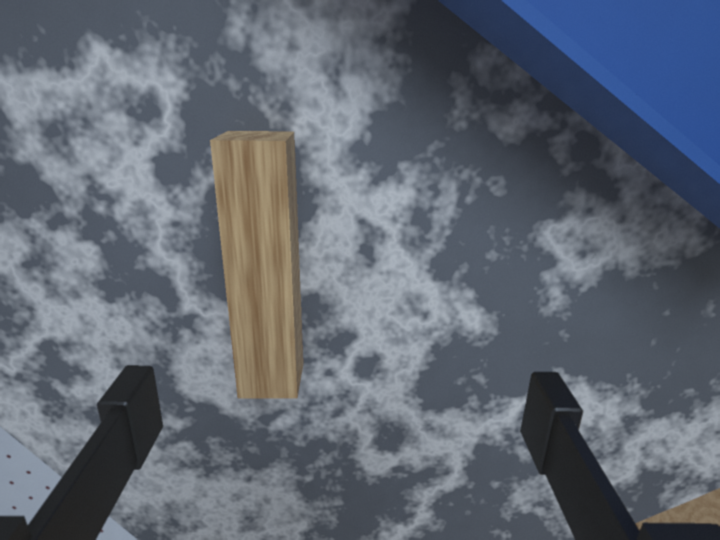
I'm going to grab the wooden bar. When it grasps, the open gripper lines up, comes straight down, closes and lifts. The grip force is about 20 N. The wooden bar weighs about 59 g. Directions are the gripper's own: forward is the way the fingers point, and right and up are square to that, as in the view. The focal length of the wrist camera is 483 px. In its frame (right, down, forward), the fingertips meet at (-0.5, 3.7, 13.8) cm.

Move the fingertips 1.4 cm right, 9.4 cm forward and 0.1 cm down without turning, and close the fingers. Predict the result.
A finger hits the wooden bar on the way in.

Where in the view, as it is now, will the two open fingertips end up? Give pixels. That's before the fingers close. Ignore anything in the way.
(266, 270) and (489, 274)

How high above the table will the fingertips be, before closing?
1.1 cm

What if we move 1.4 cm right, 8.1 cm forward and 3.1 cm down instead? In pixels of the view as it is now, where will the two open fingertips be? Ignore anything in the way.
(265, 340) and (488, 343)

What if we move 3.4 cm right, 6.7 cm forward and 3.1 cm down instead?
(304, 359) and (541, 362)

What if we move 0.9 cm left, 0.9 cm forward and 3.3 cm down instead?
(156, 461) and (473, 465)

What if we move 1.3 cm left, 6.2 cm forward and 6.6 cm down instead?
(201, 429) and (429, 432)

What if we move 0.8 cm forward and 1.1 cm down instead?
(173, 410) and (511, 415)

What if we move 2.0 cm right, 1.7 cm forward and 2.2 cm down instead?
(248, 420) and (557, 424)

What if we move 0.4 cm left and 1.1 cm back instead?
(125, 424) and (521, 429)

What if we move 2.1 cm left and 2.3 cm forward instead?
(119, 352) and (438, 357)
